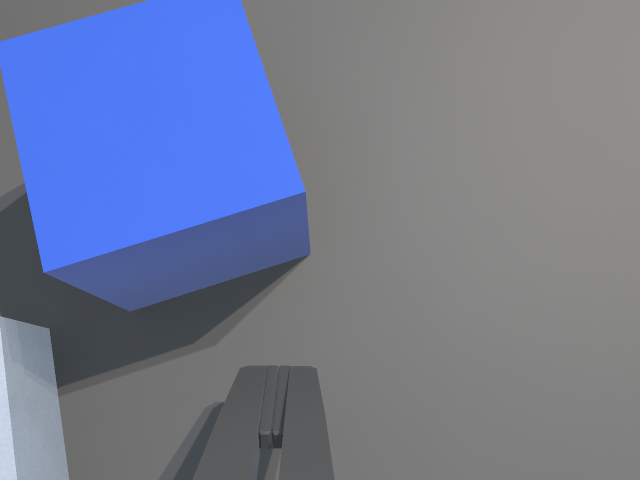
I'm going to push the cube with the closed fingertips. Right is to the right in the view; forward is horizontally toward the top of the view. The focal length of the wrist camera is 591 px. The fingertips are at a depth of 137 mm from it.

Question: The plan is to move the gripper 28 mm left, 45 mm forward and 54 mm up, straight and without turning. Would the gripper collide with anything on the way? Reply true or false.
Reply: true

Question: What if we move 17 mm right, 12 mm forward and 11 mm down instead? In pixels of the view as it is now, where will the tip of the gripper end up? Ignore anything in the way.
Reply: (348, 325)

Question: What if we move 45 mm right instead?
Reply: (472, 372)
